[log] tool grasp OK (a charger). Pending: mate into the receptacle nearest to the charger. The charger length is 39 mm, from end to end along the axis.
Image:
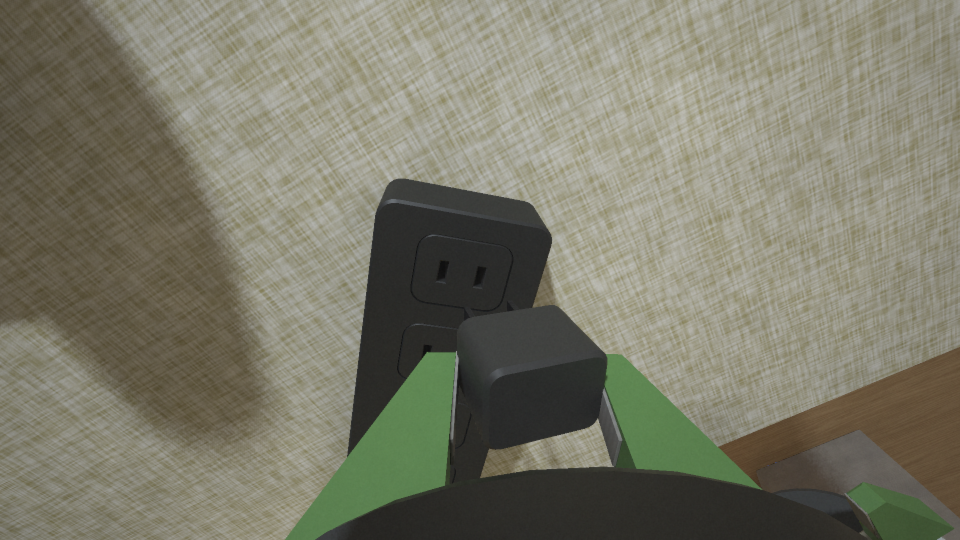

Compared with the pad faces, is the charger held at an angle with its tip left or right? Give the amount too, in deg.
17 degrees left
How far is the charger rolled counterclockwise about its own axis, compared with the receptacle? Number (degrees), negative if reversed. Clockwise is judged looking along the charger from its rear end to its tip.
+12
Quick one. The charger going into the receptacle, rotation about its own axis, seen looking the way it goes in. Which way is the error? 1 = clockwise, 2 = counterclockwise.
2
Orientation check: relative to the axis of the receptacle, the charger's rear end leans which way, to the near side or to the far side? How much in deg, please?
1 degree to the near side
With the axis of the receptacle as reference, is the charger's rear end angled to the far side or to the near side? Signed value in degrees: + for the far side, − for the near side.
-1
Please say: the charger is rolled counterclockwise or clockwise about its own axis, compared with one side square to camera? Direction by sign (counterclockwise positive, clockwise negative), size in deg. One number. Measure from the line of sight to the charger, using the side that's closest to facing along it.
-29
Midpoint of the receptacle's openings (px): (461, 274)
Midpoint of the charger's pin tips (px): (487, 312)
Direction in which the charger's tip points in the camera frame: [-0.30, -0.39, 0.87]
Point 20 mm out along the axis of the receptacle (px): (464, 305)
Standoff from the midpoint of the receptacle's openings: 25 mm
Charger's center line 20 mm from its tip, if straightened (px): (495, 356)
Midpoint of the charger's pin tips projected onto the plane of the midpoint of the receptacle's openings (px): (480, 273)
